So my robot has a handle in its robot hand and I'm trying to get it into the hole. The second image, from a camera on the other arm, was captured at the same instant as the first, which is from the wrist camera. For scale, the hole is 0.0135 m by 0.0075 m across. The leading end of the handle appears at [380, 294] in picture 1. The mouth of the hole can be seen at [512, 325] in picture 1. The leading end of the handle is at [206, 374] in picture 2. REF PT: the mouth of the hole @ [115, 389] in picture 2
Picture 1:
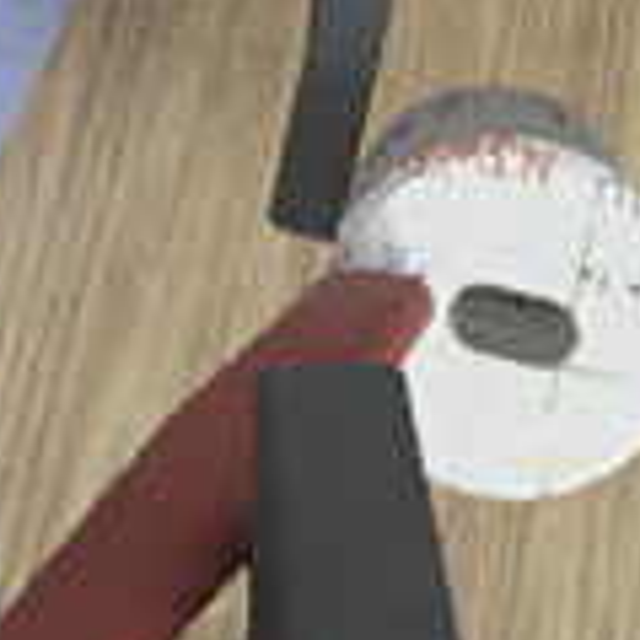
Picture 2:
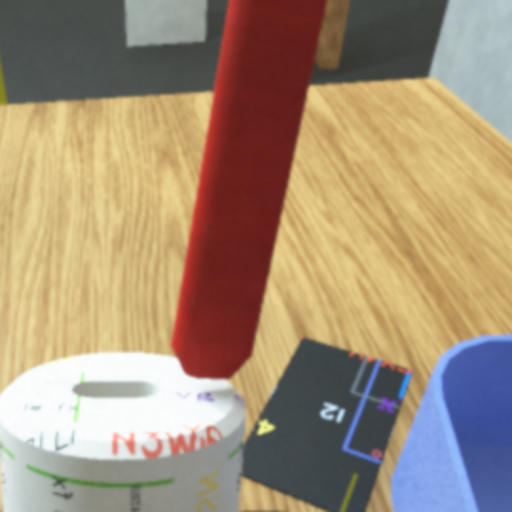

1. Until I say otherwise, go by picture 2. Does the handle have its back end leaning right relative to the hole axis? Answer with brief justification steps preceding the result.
Leading end at [206, 374]
30 mm back along its center line: [246, 168]
If it were straight, that would be at [216, 166]
The difference has a component of 30.7 px right
At about 7.5 px/mm, that's 30.7 / 7.5 = 4.1 mm
Its back end leans asin(4.1 / 30) = 8° that way, so its leading end points left
Answer: yes
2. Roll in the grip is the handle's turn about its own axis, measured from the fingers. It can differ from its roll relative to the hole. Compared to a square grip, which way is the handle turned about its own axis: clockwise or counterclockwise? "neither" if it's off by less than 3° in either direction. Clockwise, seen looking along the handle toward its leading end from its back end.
neither
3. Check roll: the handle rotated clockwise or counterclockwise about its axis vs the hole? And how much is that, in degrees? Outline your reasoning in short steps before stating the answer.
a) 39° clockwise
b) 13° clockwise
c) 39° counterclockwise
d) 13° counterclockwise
Across its leading end, its midline runs from [183, 373] to [229, 375]
Matched to the hole, that would run from [182, 371] to [231, 378]
So it's rolled about 13° counterclockwise
Answer: d
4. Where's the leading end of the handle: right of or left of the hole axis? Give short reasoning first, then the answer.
Leading end at [206, 374], hole at [115, 389]
Gap along the axis ≈ 2.4 mm
Pushed straight in, it lands at [206, 389]
Its miss has a component of 90.7 px right
Scale that way ≈ 6.66 px/mm
Offset = 90.7 / 6.66 = 13.6 mm
Answer: right
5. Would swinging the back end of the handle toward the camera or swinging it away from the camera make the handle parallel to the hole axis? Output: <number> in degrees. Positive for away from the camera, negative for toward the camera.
-1
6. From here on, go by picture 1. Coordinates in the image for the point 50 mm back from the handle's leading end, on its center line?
[268, 421]
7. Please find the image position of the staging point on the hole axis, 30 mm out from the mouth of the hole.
[527, 409]
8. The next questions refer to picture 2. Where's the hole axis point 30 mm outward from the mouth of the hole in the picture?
[114, 184]
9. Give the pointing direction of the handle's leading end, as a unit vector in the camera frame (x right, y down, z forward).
[-0.14, 0.94, 0.30]
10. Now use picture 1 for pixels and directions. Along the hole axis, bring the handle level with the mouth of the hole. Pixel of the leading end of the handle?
[381, 289]
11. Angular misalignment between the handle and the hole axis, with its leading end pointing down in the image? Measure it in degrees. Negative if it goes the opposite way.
1
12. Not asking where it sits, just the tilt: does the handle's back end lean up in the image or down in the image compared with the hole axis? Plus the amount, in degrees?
up, 1°
